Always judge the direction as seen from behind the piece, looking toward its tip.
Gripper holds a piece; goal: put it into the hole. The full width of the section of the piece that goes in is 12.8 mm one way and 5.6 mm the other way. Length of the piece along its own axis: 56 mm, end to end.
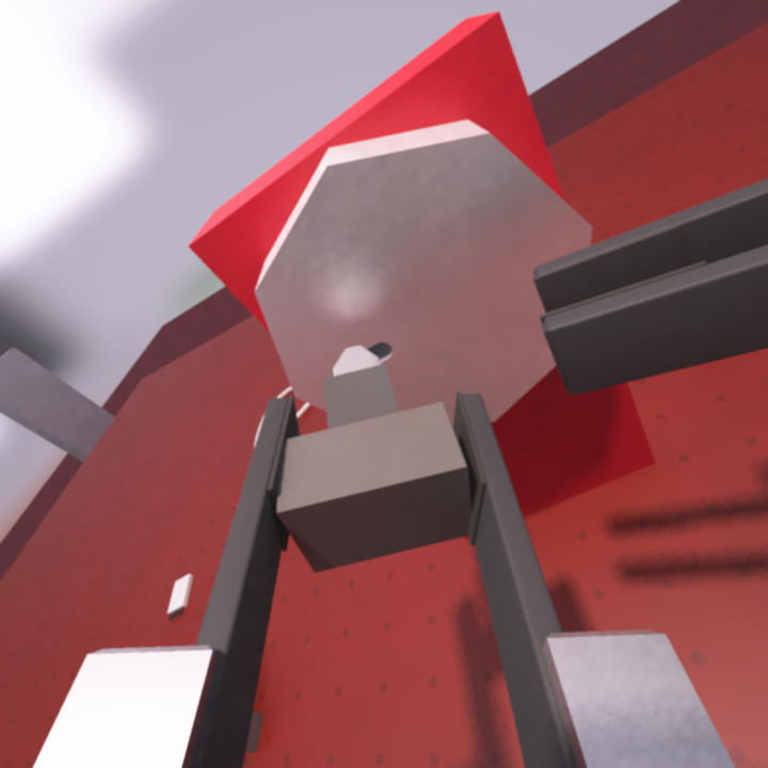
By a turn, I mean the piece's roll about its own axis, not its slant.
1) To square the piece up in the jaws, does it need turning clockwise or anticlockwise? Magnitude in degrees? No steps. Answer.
Clockwise, 10°
